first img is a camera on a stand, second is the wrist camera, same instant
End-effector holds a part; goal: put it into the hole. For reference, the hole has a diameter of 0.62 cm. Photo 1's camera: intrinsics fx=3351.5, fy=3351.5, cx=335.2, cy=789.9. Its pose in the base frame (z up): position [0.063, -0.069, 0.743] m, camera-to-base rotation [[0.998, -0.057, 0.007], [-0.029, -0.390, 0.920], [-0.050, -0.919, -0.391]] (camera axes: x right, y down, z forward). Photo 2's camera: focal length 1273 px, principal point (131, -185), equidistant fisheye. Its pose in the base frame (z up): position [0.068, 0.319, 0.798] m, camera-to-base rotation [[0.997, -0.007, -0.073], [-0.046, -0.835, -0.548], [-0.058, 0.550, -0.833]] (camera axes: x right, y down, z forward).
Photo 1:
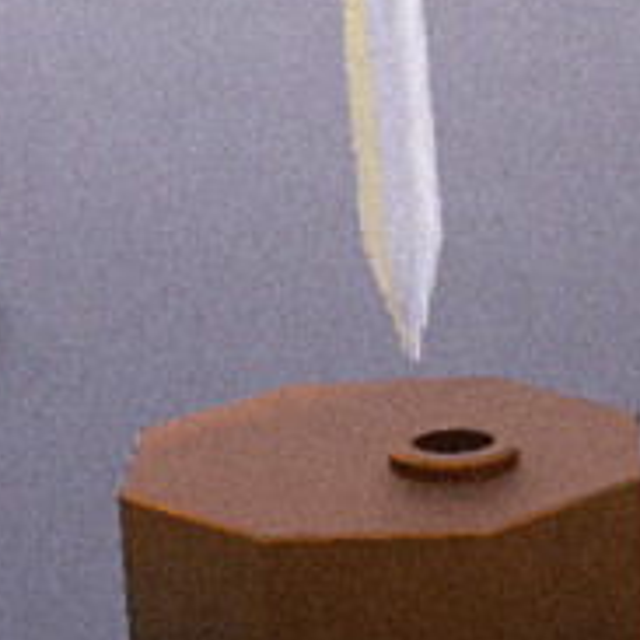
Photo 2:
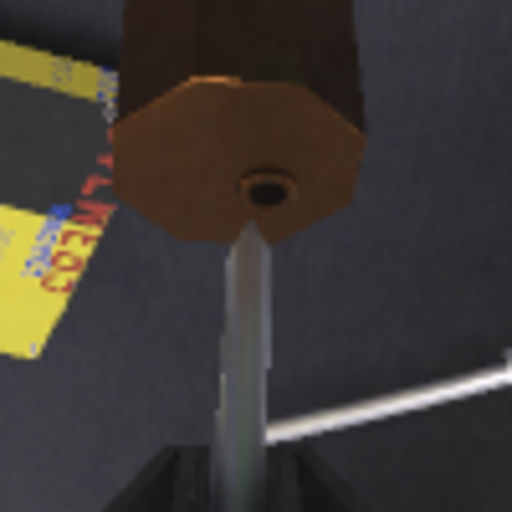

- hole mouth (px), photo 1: (453, 441)
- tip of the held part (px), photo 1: (413, 359)
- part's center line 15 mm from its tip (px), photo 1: (394, 150)
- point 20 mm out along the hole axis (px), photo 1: (443, 168)
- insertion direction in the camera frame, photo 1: [0.05, 0.92, 0.39]
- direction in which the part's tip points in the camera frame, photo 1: [0.09, 0.99, 0.10]
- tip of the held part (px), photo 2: (250, 221)
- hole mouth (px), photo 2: (267, 194)
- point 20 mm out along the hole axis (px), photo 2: (269, 299)
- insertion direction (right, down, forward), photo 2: [0.06, -0.55, 0.83]
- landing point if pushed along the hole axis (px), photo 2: (250, 191)
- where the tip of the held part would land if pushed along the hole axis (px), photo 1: (416, 440)

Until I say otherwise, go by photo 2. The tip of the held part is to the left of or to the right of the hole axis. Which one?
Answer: left

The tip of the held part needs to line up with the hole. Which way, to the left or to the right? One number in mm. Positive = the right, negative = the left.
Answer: 2.6

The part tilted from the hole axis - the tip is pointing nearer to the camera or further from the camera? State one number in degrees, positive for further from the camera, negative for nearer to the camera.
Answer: 18

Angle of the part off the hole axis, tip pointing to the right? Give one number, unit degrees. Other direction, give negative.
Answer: 1

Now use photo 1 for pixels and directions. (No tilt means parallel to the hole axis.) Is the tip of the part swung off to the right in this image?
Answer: Yes.
